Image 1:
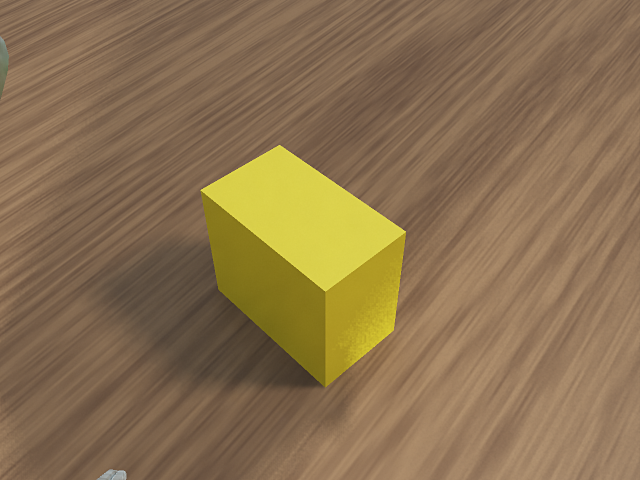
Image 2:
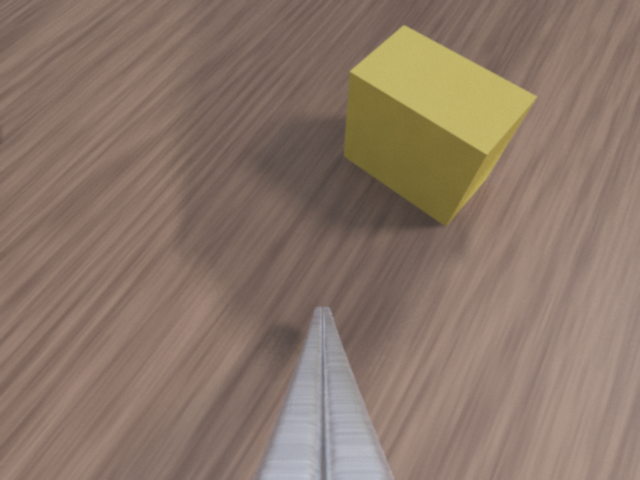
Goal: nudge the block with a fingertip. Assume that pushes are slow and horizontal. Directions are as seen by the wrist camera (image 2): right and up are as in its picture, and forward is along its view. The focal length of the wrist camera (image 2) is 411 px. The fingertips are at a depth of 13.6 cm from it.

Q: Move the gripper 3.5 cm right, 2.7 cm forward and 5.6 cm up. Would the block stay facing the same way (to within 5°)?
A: Yes.

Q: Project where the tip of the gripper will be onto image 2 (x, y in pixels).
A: (410, 161)

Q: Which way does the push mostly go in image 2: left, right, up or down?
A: up

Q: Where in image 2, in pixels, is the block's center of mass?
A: (426, 130)

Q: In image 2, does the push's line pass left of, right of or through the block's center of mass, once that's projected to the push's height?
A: Through it

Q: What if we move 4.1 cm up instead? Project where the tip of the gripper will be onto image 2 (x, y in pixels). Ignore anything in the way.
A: (322, 192)

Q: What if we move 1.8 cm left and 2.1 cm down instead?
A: (269, 377)
